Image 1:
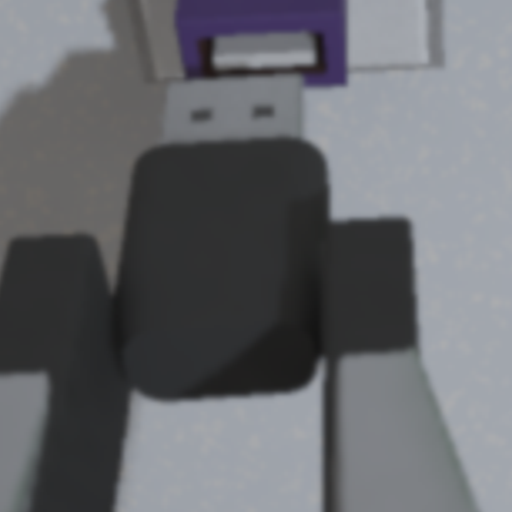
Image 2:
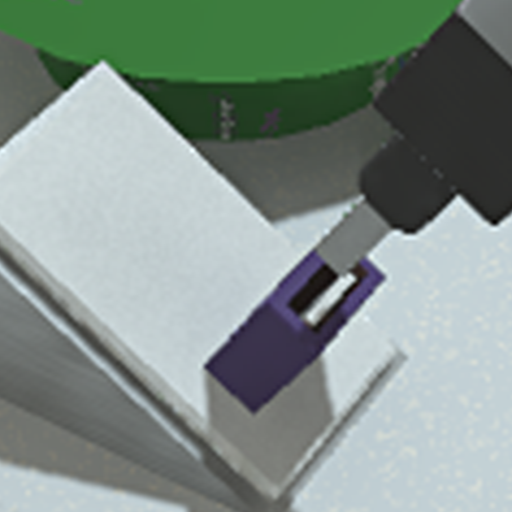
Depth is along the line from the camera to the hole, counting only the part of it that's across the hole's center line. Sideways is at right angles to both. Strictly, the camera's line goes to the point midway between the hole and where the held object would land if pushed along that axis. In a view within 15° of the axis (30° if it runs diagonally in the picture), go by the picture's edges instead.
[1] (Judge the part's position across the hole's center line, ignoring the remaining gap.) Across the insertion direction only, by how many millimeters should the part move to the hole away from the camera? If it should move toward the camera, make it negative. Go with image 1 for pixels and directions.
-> +2 mm

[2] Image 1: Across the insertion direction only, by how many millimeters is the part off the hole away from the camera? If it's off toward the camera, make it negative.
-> -2 mm

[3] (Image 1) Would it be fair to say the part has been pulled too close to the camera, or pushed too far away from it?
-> pulled

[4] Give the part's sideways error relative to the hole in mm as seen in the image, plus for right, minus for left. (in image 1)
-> -2 mm
